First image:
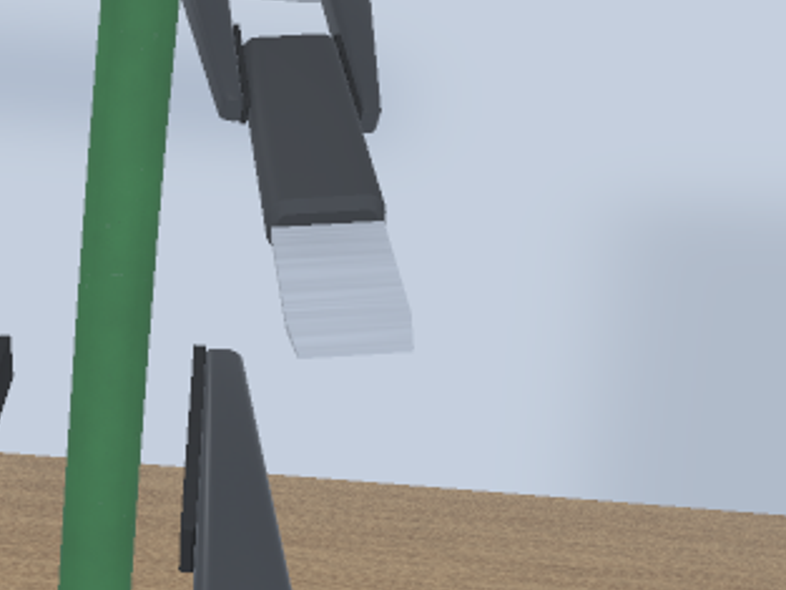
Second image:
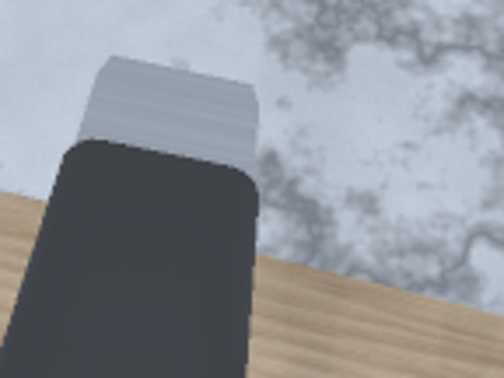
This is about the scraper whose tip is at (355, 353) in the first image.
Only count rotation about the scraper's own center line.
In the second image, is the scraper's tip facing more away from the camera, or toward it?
away
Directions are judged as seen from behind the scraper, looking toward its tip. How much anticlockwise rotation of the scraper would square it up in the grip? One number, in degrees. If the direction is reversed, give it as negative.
10
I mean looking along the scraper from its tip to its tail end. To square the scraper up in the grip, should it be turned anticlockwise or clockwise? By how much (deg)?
10° clockwise
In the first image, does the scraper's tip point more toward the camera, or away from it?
toward
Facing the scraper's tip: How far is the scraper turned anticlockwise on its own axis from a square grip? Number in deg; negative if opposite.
10
